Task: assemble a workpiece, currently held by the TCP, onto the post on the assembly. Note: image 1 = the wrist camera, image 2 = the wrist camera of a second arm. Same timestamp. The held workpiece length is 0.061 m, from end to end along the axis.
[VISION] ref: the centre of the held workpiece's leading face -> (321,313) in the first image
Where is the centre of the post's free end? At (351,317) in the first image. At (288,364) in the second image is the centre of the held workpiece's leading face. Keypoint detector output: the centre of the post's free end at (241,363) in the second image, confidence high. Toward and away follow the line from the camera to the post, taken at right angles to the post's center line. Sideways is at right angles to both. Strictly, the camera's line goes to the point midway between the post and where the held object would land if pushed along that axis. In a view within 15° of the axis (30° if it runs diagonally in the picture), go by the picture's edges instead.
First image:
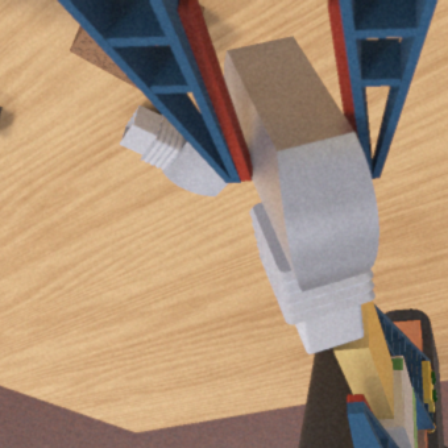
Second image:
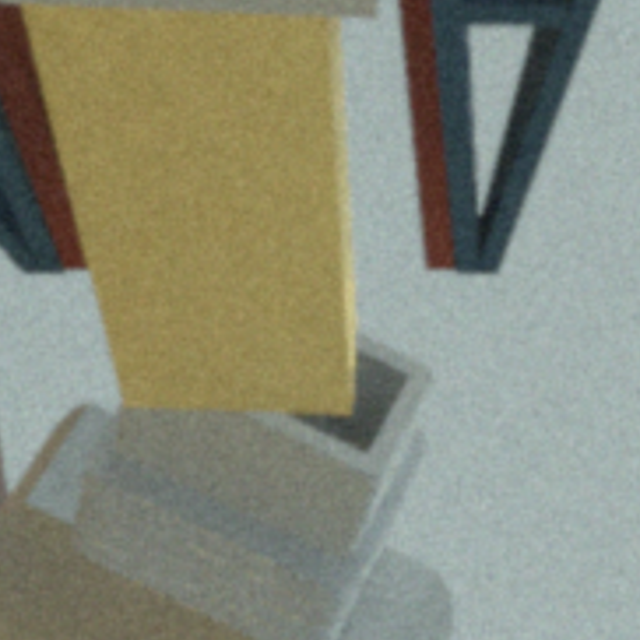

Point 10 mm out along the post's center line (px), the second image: (251,428)

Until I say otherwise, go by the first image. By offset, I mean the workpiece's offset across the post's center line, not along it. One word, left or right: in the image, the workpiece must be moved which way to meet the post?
right

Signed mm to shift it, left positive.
-6 mm
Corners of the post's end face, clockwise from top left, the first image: (334,288), (368,285), (368,348), (333,350)
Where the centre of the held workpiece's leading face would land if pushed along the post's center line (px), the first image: (329,329)
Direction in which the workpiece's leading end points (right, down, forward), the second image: [0.29, -0.48, -0.83]

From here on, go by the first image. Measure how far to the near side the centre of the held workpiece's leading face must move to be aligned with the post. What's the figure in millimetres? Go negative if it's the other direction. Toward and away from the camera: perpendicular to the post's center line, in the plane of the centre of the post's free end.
-1

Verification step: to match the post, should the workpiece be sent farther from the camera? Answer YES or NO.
YES

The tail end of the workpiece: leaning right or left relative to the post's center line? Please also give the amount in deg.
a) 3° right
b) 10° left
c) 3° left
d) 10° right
d

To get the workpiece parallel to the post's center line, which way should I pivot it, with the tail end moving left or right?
Left
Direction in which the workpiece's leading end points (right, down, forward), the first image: [0.04, 0.68, 0.74]

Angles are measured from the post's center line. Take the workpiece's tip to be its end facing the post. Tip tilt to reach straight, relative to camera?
11° away from the camera.

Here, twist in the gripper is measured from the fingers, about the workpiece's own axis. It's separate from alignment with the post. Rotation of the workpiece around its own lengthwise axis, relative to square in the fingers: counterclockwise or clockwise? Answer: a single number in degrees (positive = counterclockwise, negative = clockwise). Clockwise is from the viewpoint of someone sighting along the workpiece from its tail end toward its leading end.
22
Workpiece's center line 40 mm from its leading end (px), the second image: (216,601)

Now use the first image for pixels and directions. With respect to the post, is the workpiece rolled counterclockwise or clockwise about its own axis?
Counterclockwise
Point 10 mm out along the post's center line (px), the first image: (343,297)
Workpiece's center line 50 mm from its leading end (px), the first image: (293,138)
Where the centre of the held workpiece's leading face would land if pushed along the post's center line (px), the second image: (281,306)

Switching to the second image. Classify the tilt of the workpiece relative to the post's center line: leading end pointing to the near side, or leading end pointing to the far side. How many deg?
Far side, 3°
